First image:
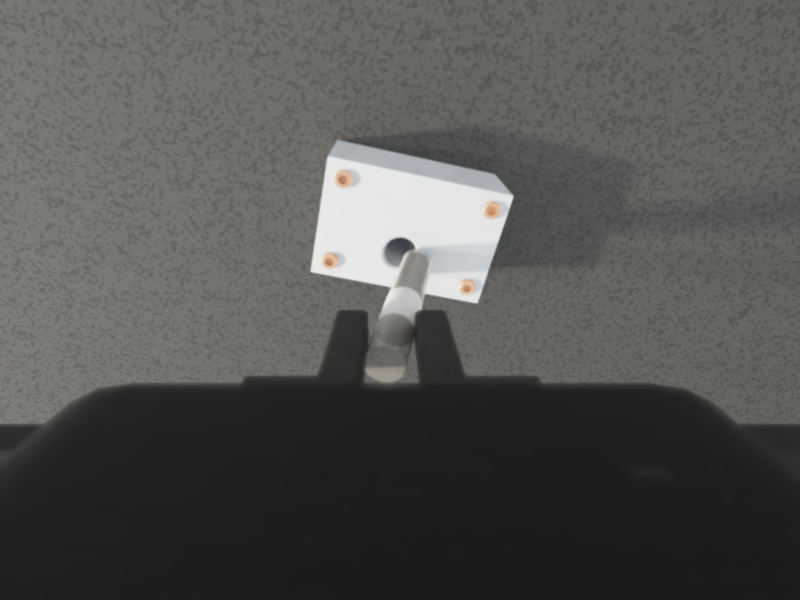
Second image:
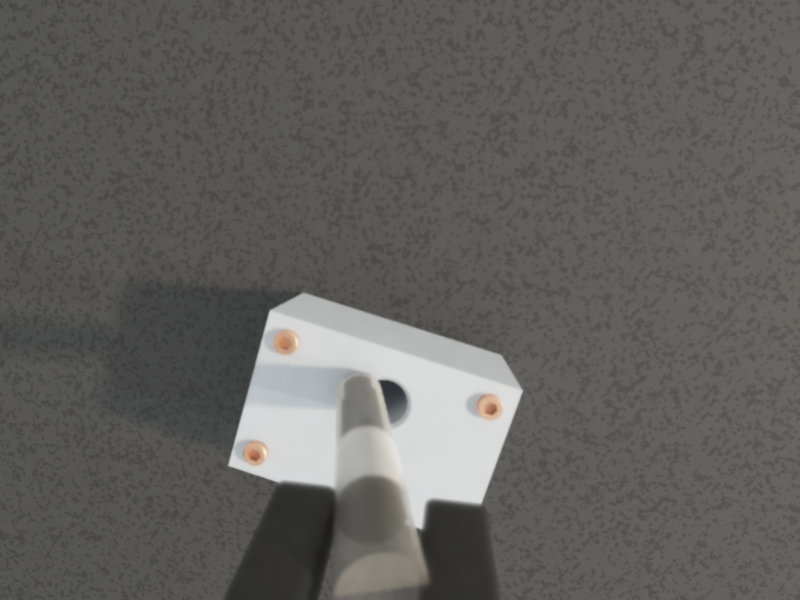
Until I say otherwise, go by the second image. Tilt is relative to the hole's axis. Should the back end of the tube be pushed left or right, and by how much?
Left, 10°
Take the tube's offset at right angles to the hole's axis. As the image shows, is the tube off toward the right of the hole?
No
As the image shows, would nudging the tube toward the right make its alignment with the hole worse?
No
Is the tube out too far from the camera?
No
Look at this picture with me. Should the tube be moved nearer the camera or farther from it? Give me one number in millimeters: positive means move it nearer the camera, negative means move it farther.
-1.3 mm
